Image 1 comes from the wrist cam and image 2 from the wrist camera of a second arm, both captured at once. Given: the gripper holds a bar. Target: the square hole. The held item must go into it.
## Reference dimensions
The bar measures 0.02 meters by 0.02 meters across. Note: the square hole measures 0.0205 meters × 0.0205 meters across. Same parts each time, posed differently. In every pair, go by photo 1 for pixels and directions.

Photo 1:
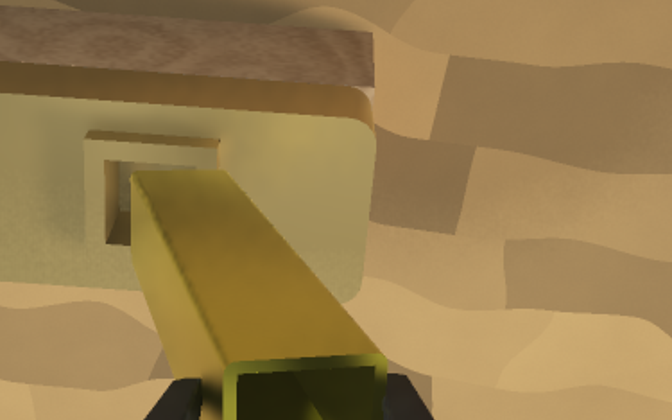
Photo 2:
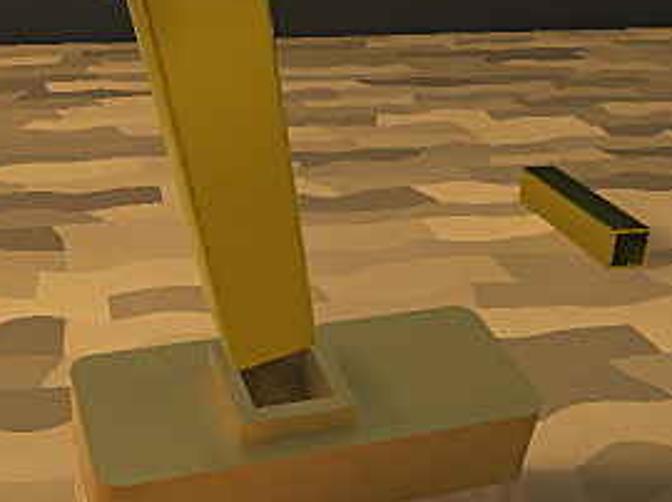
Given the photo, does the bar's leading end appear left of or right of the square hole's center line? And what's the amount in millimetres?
Right, 6.9 mm
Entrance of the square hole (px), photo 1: [150, 206]
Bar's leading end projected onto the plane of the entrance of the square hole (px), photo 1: [191, 178]

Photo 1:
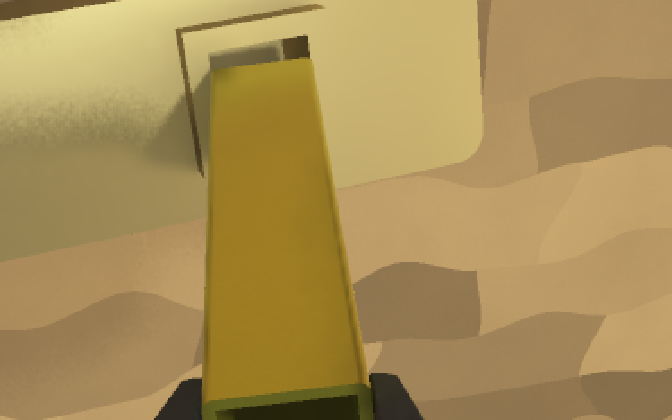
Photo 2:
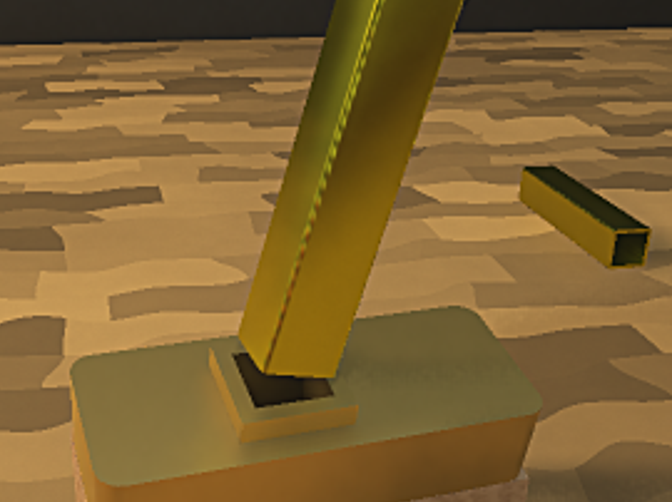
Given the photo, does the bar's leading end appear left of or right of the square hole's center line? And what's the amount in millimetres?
Left, 0.7 mm
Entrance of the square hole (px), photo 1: [265, 94]
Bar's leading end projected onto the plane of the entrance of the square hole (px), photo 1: [261, 107]
